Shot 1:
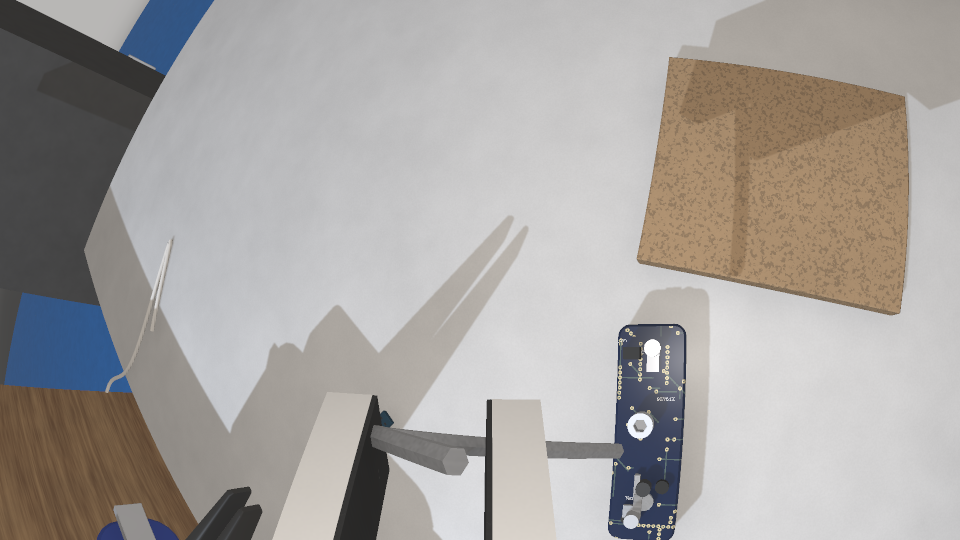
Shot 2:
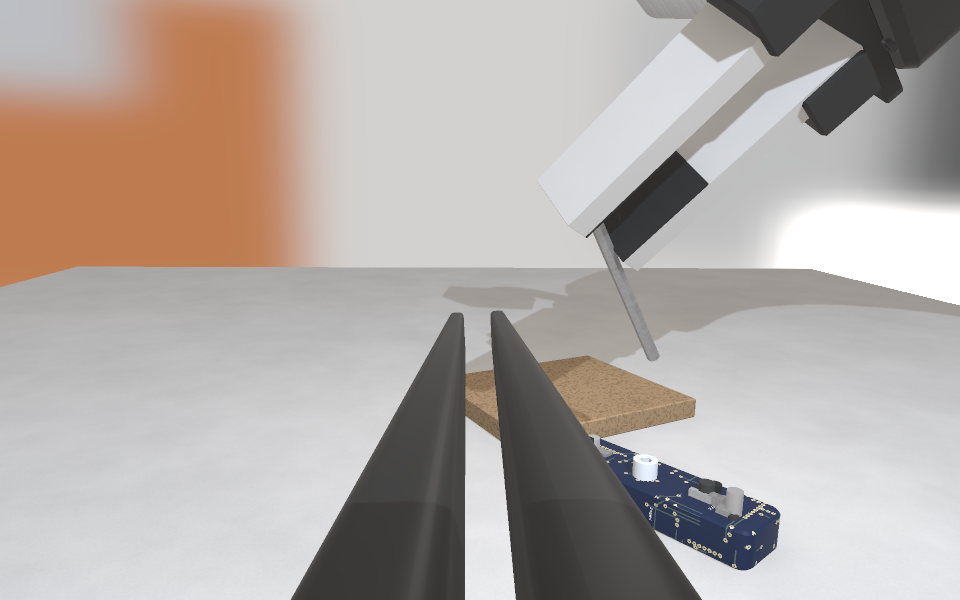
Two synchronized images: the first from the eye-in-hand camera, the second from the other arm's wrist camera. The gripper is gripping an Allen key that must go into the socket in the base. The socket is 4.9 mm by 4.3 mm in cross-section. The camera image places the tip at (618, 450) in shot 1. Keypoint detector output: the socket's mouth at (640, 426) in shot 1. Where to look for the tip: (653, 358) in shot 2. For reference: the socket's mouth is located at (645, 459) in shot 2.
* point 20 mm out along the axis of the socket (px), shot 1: (633, 434)
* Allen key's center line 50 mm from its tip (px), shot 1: (473, 445)
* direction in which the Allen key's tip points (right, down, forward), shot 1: [0.79, 0.27, 0.55]
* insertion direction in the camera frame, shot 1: [0.41, 0.18, 0.89]
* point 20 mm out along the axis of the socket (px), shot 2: (649, 409)
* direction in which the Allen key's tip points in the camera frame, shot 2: [0.44, 0.81, 0.39]
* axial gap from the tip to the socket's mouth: 41 mm
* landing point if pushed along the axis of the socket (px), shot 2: (646, 462)
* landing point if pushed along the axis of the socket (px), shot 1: (634, 430)
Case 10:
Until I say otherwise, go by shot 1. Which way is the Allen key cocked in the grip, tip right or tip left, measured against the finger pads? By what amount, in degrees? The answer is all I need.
right, 52 deg
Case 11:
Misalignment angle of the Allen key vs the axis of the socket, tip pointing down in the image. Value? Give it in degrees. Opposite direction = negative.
9
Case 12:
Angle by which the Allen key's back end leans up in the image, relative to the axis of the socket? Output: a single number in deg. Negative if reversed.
9
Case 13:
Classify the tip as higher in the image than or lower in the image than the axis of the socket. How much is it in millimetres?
lower, 2 mm
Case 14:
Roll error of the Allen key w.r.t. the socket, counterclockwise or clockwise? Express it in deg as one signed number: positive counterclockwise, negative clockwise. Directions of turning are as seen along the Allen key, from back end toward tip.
0
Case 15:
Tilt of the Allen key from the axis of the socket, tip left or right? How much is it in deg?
right, 29 deg
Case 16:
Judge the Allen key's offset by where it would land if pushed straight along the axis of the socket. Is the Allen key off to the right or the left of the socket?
It's off to the left.
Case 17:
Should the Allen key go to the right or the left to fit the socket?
It should go to the right.
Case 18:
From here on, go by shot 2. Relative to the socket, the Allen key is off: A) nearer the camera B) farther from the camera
A
